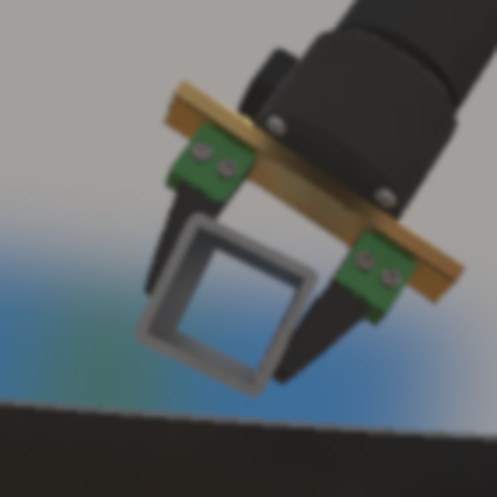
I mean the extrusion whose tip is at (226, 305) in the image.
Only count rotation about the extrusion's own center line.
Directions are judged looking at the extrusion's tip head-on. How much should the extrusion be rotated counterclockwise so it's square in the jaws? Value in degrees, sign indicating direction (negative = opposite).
-8
